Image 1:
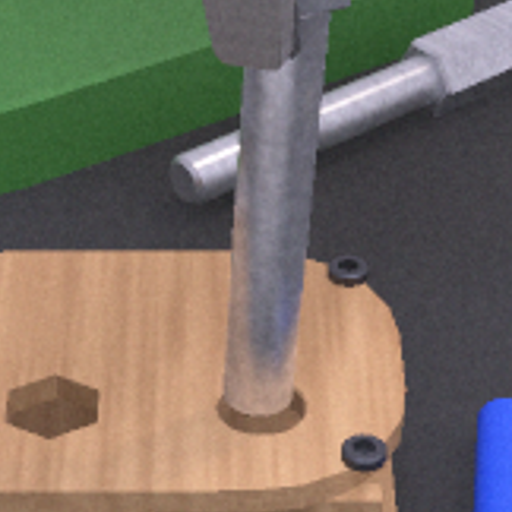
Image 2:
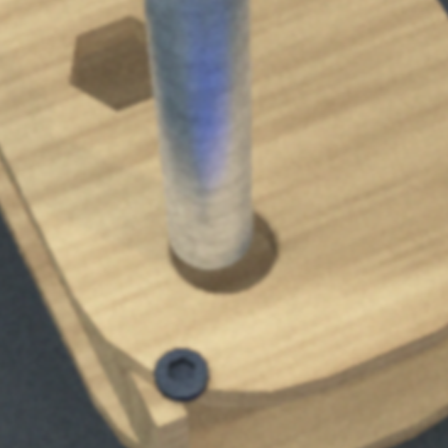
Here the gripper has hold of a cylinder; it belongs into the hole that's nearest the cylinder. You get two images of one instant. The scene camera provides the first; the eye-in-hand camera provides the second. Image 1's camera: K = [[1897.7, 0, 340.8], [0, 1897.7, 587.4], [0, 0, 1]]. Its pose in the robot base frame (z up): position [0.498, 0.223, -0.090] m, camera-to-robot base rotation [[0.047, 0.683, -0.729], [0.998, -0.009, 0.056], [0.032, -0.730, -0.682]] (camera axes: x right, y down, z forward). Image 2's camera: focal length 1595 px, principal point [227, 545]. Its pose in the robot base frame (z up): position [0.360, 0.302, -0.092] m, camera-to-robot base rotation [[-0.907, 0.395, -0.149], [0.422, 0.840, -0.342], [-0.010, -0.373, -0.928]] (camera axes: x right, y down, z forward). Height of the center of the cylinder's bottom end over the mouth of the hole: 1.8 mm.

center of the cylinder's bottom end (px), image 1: [257, 398]
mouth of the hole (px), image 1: [261, 405]
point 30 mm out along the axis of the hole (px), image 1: [262, 172]
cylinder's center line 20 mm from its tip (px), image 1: [269, 250]
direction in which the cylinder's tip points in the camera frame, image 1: [-0.09, 0.70, 0.71]
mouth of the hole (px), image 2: [223, 246]
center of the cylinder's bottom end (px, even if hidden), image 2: [211, 235]
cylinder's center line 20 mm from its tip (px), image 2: [203, 115]
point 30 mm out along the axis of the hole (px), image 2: [218, 32]
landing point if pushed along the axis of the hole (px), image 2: [211, 246]
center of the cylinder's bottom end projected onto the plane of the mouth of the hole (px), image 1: [257, 411]
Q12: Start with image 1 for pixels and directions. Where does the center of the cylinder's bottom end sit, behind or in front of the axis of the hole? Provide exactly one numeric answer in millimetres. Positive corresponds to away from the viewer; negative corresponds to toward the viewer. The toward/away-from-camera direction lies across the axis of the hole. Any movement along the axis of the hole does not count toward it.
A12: -1
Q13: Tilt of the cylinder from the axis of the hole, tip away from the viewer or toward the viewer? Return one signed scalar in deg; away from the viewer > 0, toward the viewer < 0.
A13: 2
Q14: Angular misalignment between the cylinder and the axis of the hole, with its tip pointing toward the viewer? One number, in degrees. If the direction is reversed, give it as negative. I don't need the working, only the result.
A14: -2
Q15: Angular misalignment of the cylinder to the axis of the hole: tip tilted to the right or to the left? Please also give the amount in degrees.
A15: left, 4 degrees
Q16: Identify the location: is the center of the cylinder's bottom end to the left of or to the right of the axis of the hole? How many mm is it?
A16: 0 mm
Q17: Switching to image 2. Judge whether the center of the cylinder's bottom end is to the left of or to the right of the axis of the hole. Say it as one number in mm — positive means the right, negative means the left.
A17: -1
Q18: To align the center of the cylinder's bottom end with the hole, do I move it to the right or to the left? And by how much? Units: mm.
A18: right, 1 mm
